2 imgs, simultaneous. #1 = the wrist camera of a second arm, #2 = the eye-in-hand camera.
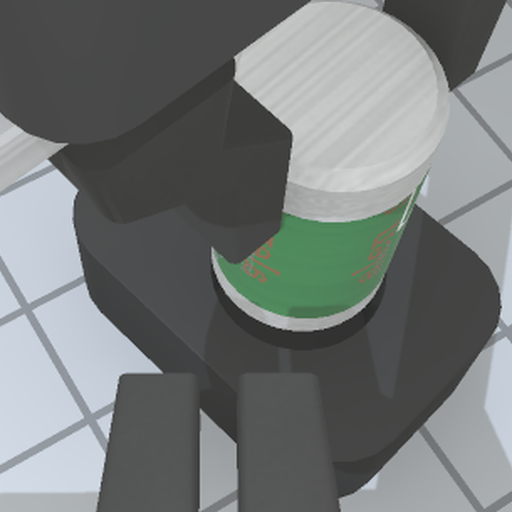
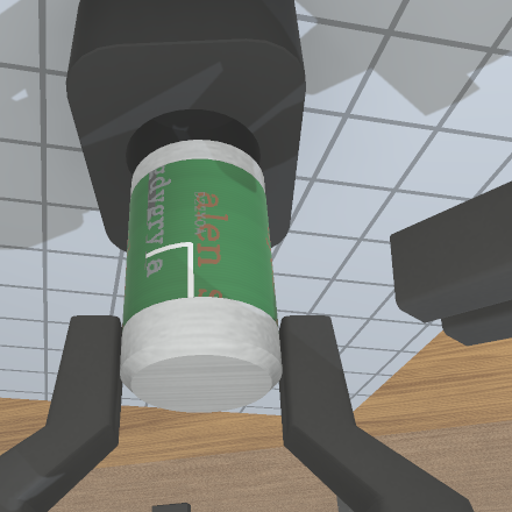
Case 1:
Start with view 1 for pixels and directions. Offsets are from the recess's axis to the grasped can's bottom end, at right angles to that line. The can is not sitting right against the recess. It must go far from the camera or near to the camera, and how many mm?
Far from the camera, by 1 mm.
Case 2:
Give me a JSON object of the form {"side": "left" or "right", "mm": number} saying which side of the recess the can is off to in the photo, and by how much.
{"side": "left", "mm": 1}
